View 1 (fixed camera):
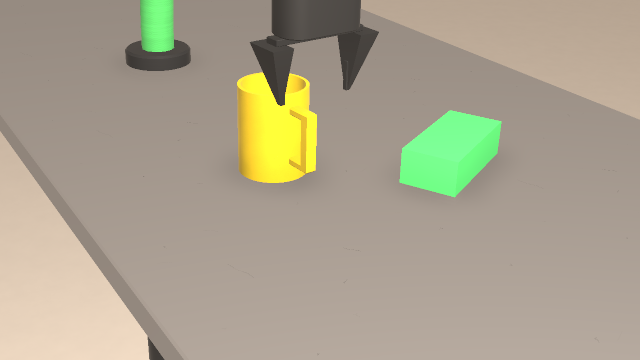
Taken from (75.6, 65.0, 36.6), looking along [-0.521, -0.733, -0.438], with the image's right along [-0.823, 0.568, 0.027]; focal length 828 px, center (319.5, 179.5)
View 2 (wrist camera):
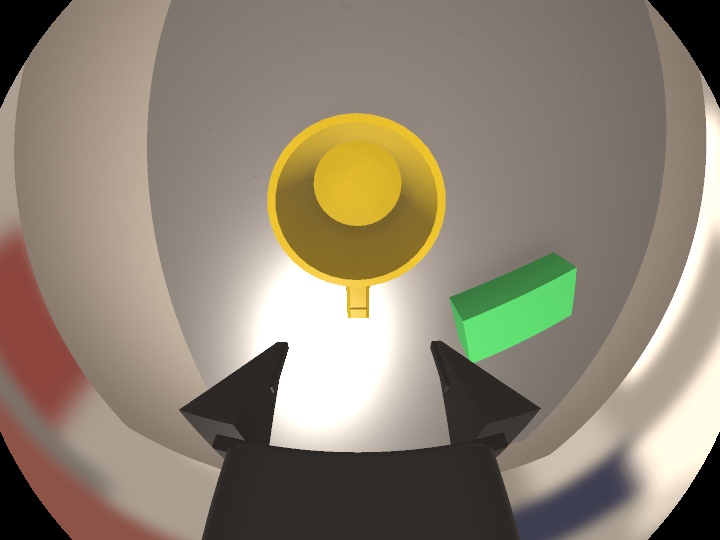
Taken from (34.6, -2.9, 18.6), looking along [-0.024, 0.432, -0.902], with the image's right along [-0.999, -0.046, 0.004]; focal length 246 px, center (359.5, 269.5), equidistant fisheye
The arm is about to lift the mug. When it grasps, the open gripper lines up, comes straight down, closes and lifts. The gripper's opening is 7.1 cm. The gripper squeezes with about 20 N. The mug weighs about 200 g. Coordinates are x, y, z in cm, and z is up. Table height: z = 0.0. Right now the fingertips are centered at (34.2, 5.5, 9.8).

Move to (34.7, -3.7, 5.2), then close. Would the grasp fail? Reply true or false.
false

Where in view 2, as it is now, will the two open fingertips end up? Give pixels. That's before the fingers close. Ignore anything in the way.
(292, 147) and (424, 147)

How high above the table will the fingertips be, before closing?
5.2 cm
